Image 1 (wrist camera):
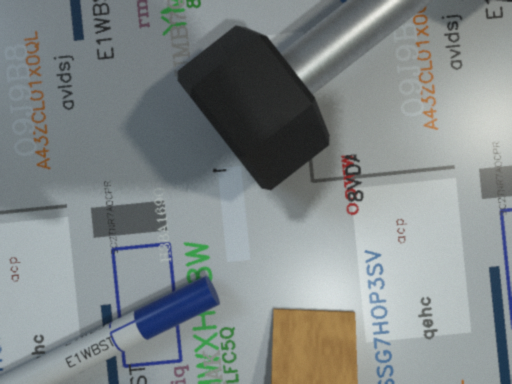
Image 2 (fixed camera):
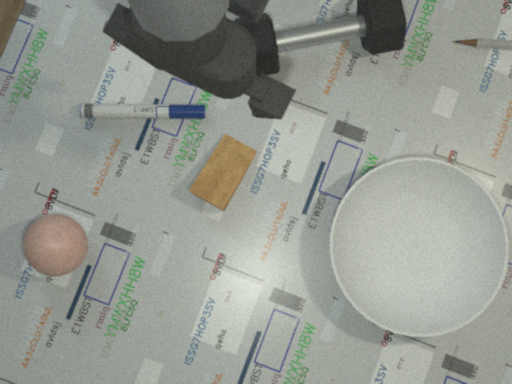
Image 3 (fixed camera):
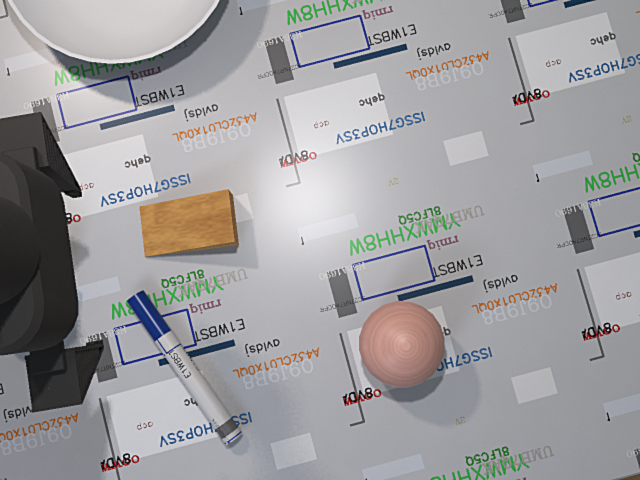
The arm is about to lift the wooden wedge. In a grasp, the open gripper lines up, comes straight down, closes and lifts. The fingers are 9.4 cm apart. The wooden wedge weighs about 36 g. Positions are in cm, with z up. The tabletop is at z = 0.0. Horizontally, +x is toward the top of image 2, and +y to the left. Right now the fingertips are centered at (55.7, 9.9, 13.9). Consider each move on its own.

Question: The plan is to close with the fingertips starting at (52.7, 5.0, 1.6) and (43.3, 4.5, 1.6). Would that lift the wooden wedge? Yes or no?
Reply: No

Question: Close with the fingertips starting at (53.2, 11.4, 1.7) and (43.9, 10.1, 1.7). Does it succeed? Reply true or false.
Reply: false

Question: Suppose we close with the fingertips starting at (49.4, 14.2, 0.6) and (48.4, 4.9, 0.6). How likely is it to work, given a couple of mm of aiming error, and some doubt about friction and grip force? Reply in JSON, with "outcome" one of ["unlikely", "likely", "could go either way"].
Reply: {"outcome": "likely"}

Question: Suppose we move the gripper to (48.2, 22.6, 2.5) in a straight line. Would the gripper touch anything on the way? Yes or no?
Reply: No

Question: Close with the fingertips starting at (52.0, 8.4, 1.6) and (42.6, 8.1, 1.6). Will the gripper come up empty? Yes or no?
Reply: Yes

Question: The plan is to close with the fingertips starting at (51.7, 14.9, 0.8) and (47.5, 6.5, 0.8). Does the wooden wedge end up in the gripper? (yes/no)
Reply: yes

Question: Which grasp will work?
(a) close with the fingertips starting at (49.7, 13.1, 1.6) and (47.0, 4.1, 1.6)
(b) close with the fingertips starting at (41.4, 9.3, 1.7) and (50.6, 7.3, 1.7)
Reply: (a)

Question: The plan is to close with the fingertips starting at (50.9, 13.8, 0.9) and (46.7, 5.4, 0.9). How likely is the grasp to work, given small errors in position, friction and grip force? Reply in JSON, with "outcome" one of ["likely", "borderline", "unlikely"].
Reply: {"outcome": "likely"}
